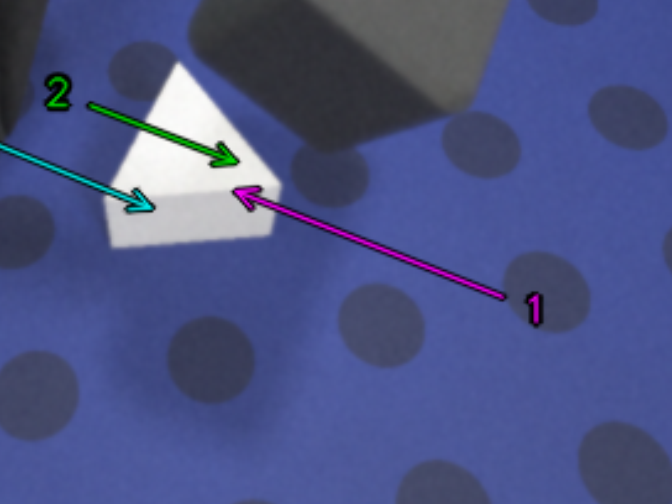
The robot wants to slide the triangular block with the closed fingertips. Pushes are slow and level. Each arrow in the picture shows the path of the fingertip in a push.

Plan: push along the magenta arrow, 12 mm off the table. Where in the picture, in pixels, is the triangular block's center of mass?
(187, 174)

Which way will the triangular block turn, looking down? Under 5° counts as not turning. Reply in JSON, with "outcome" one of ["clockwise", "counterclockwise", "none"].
{"outcome": "none"}
